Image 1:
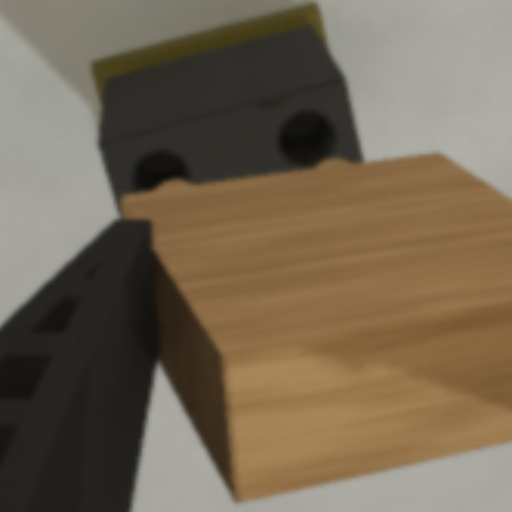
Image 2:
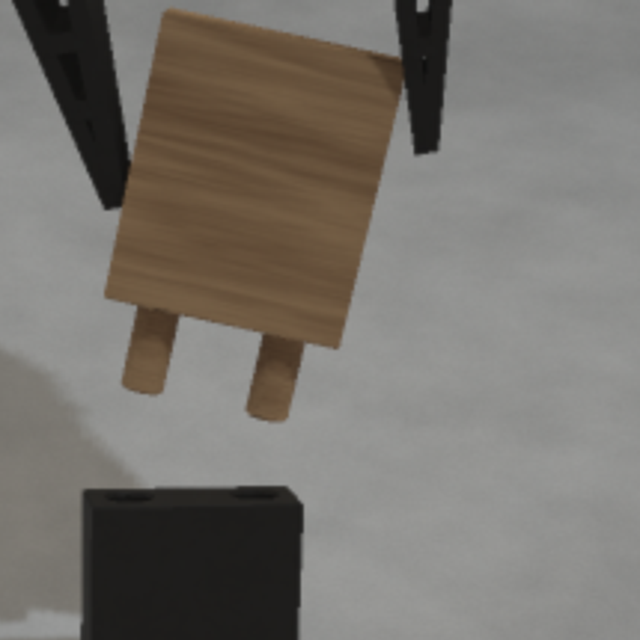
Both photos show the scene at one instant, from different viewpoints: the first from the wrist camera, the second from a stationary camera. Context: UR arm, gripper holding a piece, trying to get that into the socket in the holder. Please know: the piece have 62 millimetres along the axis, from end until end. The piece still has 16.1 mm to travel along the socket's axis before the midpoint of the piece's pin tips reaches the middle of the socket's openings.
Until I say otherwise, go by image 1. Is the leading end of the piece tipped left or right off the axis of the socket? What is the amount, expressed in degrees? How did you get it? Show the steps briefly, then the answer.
Leading end at [254, 194]
50 mm back along its center line: [394, 340]
If it were straight, that would be at [298, 359]
The difference has a component of 97.8 px right
At about 10.05 px/mm, that's 97.8 / 10.05 = 9.7 mm
Its back end leans asin(9.7 / 50) = 11° that way, so its leading end points left
Answer: 11 degrees left

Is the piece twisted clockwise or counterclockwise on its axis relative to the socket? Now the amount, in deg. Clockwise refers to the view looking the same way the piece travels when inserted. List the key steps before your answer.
Across its leading end, its midline runs from [147, 210] to [356, 180]
Matched to the socket, that would run from [151, 230] to [353, 160]
So it's rolled about 11° clockwise
Answer: 11 degrees clockwise

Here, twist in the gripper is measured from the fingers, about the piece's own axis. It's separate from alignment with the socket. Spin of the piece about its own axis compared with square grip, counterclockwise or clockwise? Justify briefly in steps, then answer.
Across its leading end, its midline runs from [147, 210] to [356, 180]
Square in the fingers, that would run from [147, 206] to [356, 183]
So it's rolled about 2° counterclockwise
Answer: Counterclockwise
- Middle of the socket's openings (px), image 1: [233, 158]
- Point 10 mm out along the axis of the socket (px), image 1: [238, 180]
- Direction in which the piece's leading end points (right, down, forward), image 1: [-0.47, -0.35, 0.81]
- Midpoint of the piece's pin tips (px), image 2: [203, 404]
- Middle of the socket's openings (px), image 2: [192, 495]
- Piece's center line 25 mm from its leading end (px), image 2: [236, 259]
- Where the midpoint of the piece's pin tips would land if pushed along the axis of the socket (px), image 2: [201, 496]
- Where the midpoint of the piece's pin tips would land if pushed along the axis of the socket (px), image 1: [244, 159]

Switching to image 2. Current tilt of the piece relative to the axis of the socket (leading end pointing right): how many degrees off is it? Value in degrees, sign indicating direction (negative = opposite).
-11
